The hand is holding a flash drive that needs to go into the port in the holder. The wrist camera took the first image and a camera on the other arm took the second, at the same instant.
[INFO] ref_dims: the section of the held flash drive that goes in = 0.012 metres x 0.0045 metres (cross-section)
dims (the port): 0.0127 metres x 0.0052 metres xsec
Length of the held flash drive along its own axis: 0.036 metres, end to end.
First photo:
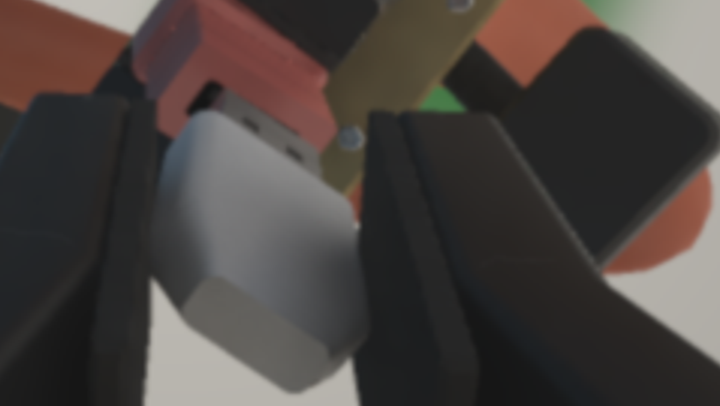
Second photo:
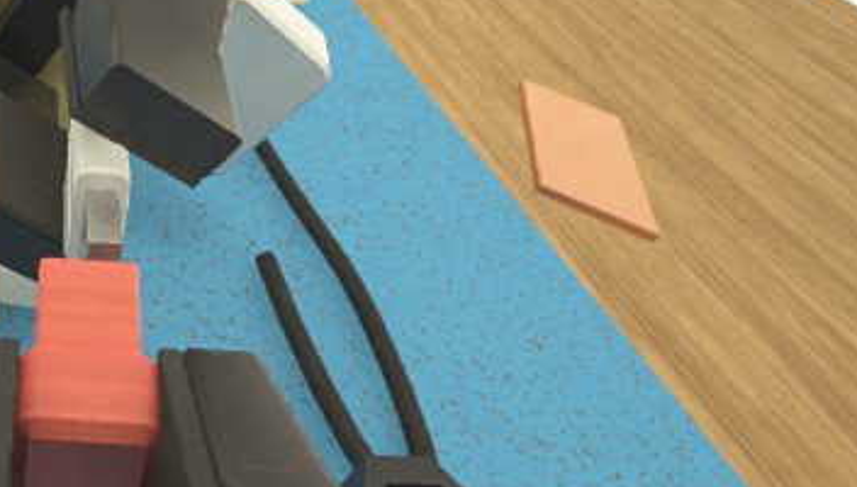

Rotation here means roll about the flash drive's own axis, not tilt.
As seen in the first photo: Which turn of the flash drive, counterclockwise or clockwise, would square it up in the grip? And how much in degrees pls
32 deg counterclockwise
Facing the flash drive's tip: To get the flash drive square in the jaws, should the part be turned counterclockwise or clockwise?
Clockwise
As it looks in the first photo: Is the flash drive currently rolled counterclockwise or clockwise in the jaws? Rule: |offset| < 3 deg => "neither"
Clockwise
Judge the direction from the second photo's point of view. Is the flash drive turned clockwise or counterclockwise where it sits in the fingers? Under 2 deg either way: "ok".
Counterclockwise
